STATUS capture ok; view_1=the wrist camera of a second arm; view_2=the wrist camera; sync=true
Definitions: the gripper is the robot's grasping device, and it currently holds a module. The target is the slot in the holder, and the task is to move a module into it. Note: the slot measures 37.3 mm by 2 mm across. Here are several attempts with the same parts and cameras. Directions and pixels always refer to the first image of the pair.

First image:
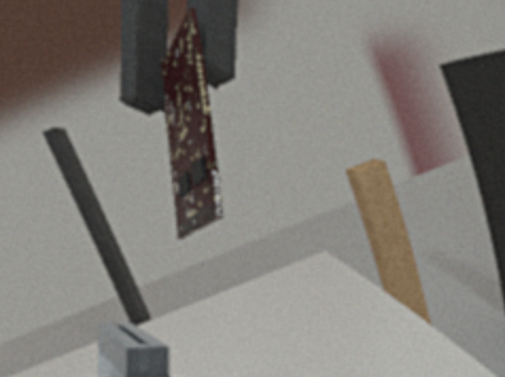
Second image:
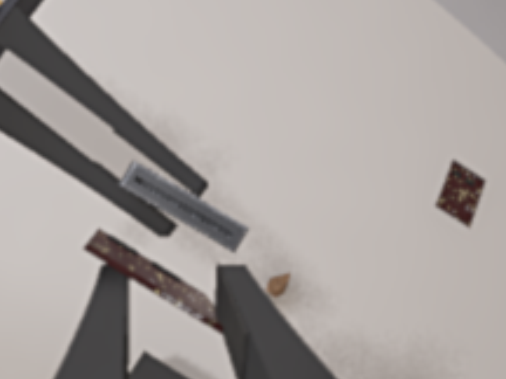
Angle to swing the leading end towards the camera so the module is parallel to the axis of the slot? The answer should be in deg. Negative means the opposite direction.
-5

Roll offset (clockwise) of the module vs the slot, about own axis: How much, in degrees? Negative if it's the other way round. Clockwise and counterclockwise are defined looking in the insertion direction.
2

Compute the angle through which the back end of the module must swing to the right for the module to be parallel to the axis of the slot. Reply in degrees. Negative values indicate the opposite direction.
5

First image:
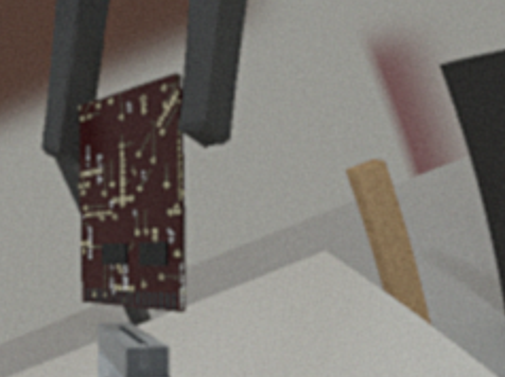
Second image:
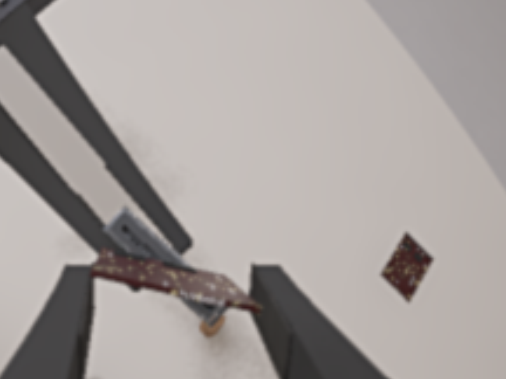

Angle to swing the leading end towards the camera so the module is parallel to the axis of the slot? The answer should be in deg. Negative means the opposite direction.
0

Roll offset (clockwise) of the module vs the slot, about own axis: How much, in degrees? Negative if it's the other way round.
-29

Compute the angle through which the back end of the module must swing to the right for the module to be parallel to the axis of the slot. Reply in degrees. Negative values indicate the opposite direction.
0

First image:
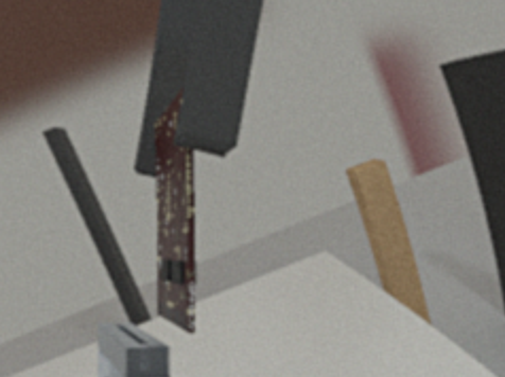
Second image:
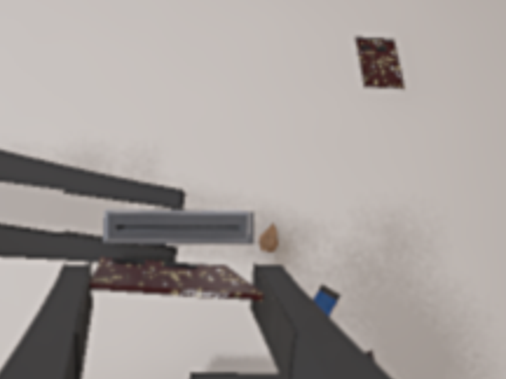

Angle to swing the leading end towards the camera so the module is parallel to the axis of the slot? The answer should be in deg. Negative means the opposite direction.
0

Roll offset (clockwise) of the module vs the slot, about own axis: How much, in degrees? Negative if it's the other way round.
4

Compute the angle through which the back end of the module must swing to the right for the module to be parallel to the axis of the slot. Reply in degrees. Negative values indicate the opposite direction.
0

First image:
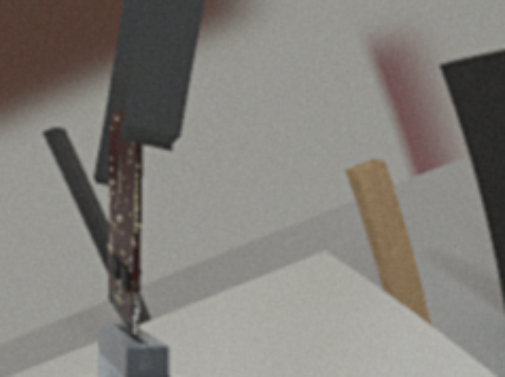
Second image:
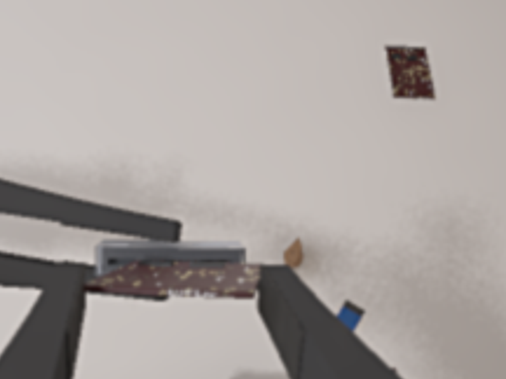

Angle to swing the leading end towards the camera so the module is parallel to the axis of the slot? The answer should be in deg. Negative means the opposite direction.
10

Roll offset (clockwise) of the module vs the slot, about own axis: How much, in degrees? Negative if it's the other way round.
0

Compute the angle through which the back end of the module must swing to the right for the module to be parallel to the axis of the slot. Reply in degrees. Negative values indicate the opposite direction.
-2

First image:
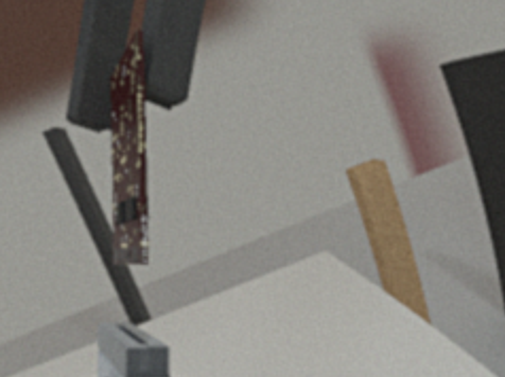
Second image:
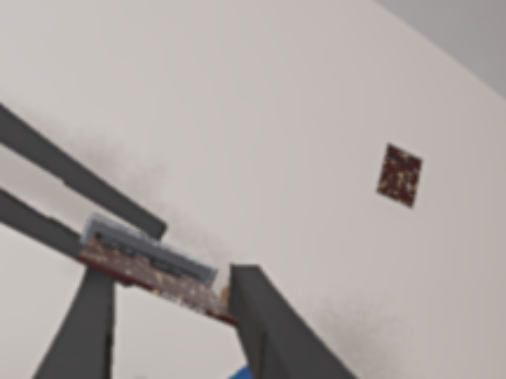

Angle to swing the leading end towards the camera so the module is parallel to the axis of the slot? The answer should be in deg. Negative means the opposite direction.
0

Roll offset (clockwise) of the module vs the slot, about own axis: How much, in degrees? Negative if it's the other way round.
0

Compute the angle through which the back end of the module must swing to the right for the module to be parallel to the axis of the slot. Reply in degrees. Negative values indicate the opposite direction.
0
